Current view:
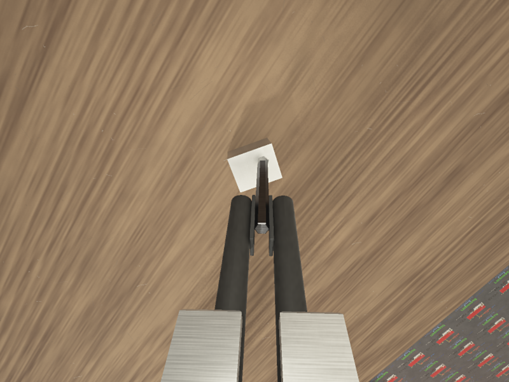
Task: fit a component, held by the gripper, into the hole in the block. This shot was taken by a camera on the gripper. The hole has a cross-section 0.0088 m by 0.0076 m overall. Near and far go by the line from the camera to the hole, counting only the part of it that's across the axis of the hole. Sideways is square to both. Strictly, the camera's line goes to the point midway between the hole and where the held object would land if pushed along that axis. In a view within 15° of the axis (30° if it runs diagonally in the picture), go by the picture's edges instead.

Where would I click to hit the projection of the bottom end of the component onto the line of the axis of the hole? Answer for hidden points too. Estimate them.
[264, 164]

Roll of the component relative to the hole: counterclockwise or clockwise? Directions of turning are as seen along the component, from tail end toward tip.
clockwise

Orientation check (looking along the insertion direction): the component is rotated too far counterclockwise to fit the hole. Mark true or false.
False

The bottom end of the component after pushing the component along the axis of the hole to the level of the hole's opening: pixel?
[261, 161]

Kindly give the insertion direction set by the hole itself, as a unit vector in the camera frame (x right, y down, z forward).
[-0.10, -0.38, 0.92]

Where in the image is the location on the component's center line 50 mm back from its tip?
[262, 197]

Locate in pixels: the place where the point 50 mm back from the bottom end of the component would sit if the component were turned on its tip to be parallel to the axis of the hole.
[272, 186]

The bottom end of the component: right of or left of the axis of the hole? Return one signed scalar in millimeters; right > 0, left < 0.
-1.2

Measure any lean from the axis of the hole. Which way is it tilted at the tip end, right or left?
right

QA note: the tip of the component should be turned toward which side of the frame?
Left

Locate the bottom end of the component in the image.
[262, 164]

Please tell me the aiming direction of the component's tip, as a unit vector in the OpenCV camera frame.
[0.02, -0.52, 0.85]

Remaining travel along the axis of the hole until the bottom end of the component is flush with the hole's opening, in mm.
Hard to tell from this far: roughly 0 to 22 mm. A closer look would help.

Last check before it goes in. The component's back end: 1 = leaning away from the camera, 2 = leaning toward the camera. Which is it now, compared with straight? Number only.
1

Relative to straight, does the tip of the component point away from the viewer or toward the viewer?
toward

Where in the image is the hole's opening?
[263, 161]
